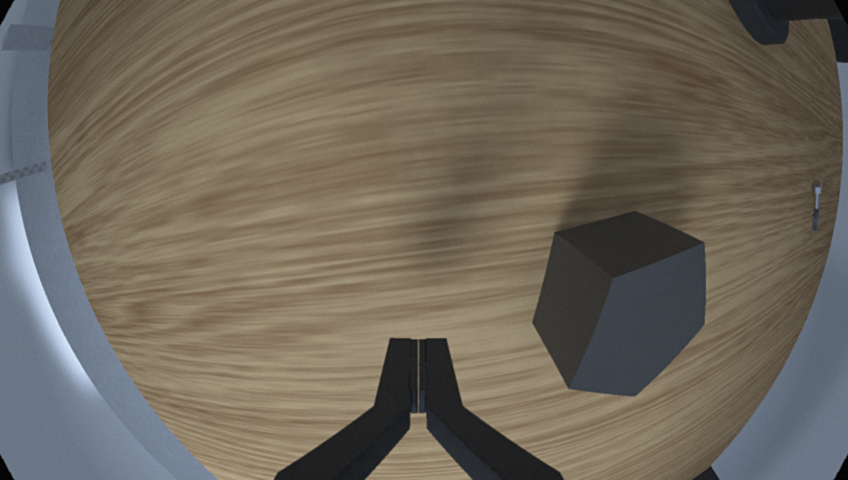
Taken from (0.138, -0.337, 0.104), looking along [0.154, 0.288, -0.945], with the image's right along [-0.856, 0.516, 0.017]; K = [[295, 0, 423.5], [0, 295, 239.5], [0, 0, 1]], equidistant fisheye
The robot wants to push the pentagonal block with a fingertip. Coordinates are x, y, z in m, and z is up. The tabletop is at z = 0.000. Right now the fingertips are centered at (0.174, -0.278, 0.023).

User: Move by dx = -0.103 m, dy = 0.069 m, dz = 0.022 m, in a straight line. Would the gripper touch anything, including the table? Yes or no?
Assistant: Yes

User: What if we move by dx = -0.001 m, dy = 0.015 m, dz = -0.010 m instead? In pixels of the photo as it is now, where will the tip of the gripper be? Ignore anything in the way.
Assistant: (440, 356)

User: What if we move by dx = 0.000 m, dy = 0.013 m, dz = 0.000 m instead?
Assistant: (436, 372)
